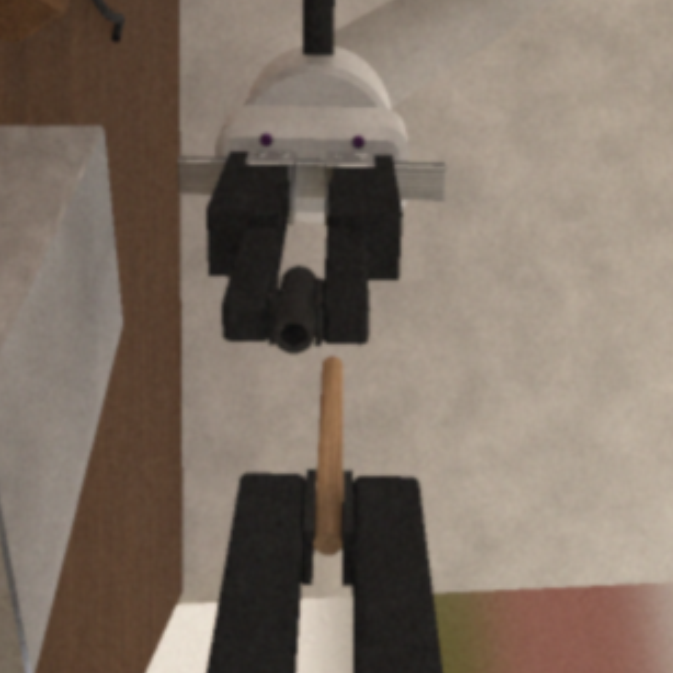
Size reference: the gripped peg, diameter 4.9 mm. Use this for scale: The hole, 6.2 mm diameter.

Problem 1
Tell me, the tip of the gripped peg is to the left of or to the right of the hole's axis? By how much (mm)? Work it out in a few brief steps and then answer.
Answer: Tip at [332, 365], hole at [293, 335]
Gap along the axis ≈ 11.3 mm
Pushed straight in, it lands at [333, 343]
Its miss has a component of 39.9 px to the right
Scale that way ≈ 4.13 px/mm
Offset = 39.9 / 4.13 = 9.7 mm
Answer: right, 9.7 mm
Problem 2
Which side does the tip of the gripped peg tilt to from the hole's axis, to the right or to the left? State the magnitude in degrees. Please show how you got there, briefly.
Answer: Tip at [332, 365]
50 mm back along its center line: [329, 498]
If it were straight, that would be at [329, 498]
The difference has a component of 0.0 px to the right
At about 5.51 px/mm, that's 0.0 / 5.51 = 0.0 mm
Its back end leans asin(0.0 / 50) = 0° that way
Answer: 0°
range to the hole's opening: 22.4 cm
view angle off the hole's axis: 27°
